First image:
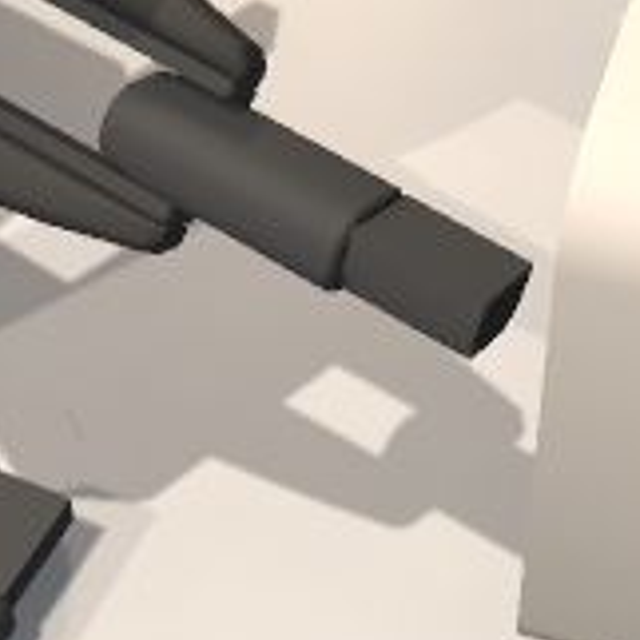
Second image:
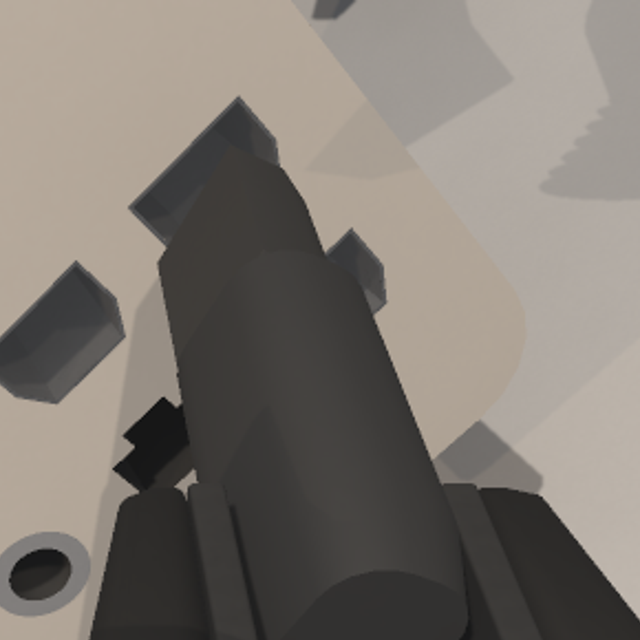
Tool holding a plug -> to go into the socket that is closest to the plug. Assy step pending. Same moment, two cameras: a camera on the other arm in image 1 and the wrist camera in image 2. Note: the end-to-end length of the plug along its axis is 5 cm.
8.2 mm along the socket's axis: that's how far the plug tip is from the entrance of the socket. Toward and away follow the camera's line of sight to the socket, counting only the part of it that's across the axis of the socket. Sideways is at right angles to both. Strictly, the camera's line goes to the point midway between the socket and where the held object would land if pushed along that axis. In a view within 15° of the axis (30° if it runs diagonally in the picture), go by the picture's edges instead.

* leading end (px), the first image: (500, 315)
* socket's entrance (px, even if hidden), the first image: (570, 346)
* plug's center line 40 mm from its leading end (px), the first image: (203, 150)
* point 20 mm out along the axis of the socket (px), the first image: (394, 302)
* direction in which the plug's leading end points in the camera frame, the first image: [0.85, 0.46, -0.26]
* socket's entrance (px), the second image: (214, 187)
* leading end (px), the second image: (235, 222)
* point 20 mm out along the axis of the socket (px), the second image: (311, 276)
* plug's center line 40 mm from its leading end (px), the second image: (325, 537)
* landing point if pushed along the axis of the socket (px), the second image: (199, 188)
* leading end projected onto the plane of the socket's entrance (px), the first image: (573, 333)
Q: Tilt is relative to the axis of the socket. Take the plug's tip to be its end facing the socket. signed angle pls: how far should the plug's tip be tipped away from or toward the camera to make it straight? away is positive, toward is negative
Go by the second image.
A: -6°
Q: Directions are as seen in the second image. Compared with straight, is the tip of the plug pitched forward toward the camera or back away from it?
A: The tip is pitched back away from the camera.
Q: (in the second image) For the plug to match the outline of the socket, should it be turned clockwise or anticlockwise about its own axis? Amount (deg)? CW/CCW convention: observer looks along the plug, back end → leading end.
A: clockwise, 22°
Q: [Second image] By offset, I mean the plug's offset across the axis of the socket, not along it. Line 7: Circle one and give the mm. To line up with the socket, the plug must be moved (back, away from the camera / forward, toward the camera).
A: Back, away from the camera, 1.1 mm
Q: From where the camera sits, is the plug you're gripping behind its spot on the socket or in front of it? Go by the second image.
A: In front
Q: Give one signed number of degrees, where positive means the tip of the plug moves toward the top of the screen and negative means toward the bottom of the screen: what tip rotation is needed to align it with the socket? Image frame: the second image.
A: -15
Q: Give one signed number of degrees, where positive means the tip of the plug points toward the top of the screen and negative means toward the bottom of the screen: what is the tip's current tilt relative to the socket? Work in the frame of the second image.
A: 15
